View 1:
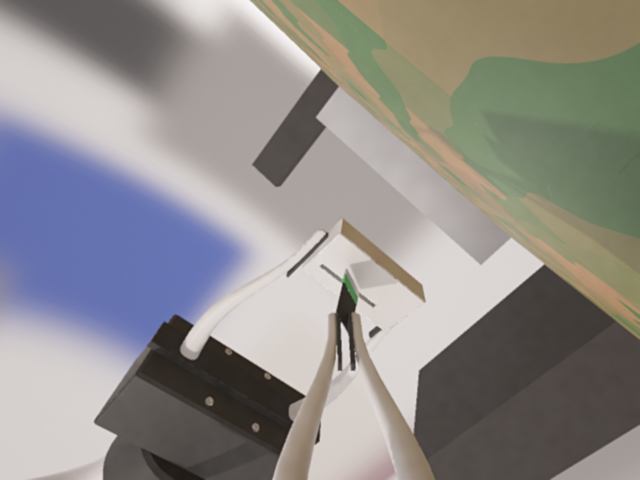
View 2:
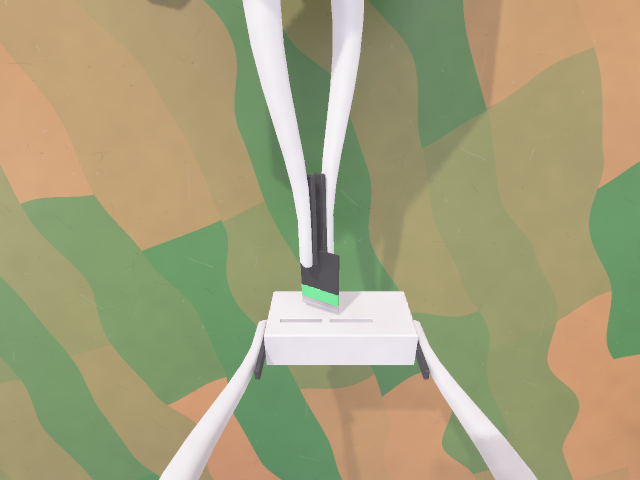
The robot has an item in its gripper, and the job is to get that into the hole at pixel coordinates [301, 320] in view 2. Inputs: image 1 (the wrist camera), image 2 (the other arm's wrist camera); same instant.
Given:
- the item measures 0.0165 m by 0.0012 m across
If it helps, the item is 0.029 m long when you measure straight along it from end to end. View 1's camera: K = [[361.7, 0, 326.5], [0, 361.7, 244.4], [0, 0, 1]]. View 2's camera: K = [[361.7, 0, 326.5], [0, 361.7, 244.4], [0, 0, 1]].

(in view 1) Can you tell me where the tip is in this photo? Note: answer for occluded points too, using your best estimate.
(352, 280)
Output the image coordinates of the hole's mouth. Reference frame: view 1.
(333, 275)
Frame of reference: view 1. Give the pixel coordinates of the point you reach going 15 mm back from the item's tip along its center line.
(348, 301)
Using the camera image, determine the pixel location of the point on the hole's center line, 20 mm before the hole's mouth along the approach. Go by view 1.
(330, 300)
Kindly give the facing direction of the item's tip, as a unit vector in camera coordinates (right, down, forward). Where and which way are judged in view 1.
[0.19, -0.58, 0.79]
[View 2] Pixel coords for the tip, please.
(320, 306)
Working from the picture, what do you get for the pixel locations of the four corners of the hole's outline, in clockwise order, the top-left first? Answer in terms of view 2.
(280, 318), (322, 318), (322, 321), (279, 321)
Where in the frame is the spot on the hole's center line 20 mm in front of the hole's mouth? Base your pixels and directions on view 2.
(299, 279)
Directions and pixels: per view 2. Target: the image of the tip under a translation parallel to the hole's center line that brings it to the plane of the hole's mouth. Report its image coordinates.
(320, 311)
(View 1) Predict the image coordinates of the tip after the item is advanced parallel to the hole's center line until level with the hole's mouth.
(352, 277)
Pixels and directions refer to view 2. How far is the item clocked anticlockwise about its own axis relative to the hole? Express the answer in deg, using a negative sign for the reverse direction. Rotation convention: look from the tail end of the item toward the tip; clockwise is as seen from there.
-25.7
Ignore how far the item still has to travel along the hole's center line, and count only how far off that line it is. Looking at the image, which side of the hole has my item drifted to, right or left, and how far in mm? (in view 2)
Right, 8 mm
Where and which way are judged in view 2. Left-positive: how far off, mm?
-8 mm
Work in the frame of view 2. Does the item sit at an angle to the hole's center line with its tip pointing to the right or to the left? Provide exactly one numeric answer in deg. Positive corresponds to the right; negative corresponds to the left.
+1.0
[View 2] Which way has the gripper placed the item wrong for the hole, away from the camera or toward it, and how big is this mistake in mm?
Away from the camera, 5 mm.
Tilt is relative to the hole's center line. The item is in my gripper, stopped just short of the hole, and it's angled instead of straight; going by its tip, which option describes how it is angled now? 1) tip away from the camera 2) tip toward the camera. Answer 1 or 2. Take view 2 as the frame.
1
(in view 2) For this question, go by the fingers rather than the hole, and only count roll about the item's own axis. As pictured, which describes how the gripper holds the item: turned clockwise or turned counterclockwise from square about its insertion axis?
It's held turned counterclockwise from square.
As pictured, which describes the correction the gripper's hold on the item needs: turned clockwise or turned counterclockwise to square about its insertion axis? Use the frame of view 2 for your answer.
It needs to be turned clockwise.
